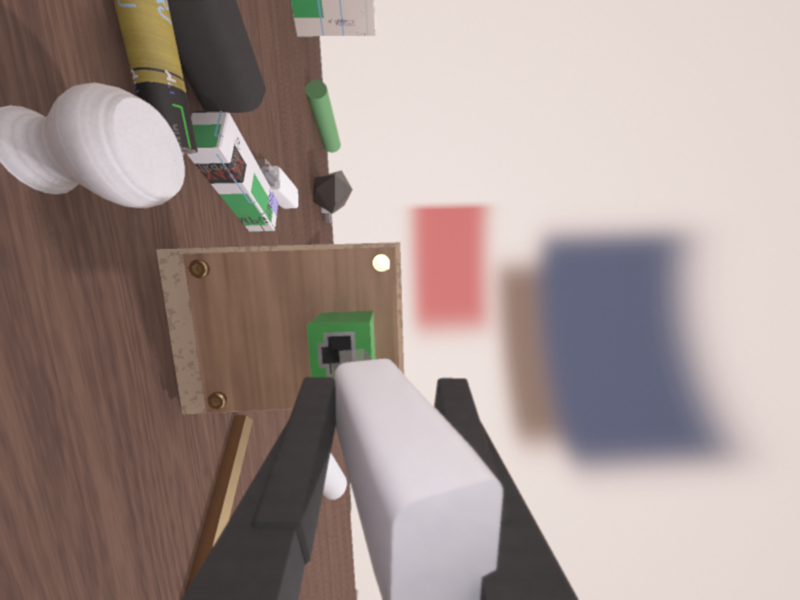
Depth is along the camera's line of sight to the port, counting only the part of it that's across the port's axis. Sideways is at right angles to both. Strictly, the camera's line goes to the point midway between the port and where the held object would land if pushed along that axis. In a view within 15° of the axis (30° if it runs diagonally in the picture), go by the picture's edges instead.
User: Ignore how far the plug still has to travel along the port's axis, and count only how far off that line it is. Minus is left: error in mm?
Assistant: 4.7 mm
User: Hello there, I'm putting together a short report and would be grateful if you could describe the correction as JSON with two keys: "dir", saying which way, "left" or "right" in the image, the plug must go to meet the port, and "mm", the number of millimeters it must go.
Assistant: {"dir": "left", "mm": 4.7}
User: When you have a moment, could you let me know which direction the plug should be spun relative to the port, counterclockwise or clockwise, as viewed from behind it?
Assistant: Counterclockwise
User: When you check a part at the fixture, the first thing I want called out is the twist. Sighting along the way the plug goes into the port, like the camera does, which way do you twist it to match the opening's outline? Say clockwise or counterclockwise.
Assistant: counterclockwise
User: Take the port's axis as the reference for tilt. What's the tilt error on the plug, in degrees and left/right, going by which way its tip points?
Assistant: 17° left
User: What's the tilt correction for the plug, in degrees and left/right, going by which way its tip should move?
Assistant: 17° right
